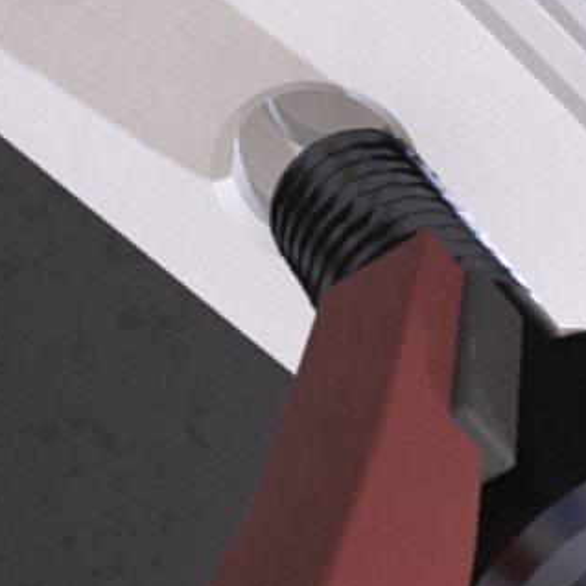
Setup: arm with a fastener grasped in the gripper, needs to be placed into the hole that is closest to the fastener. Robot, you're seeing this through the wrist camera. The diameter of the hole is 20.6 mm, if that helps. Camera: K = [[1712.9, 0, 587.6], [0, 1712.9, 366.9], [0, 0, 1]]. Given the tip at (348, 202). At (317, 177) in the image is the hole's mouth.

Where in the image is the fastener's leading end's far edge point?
(337, 271)
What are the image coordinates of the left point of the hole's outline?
(229, 158)
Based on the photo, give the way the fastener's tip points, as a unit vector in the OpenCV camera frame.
[-0.44, -0.54, 0.72]
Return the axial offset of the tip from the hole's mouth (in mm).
5.6 mm
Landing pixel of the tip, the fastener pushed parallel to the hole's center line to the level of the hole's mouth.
(352, 179)
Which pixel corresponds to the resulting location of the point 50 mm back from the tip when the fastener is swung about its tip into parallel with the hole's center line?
(300, 474)
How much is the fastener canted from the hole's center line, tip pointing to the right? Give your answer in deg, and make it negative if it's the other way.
-24
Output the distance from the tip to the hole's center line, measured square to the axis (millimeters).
4.1 mm
